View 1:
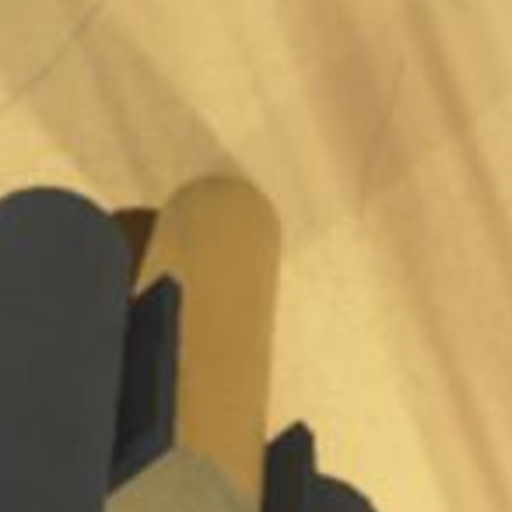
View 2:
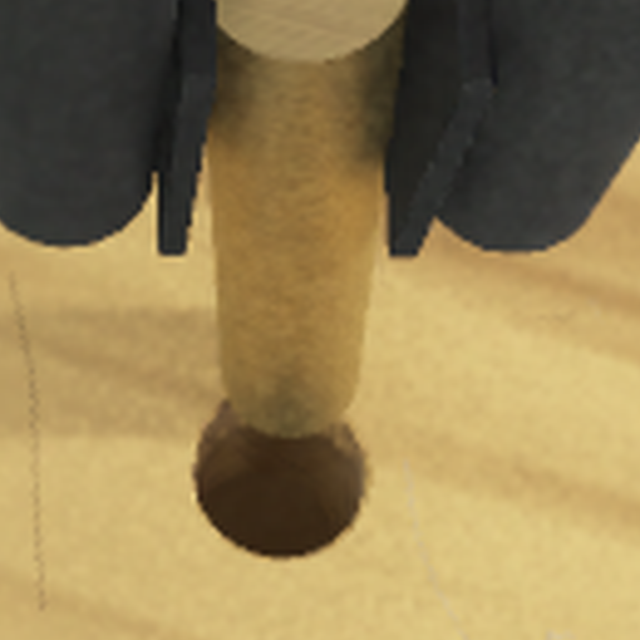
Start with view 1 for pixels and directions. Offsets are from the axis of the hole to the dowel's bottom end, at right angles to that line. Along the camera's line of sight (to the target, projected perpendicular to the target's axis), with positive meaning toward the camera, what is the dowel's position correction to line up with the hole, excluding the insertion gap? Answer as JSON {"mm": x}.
{"mm": -4.7}
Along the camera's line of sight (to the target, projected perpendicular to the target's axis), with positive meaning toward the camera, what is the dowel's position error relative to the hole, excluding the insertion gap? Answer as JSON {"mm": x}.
{"mm": 4.7}
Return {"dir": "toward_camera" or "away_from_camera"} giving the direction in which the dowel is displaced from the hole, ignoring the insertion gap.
{"dir": "toward_camera"}
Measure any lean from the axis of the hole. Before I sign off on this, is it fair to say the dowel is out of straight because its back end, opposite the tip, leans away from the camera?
No
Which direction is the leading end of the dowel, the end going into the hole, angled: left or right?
right
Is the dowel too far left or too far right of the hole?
right
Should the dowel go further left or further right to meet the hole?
left
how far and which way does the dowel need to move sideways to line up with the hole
5.7 mm left
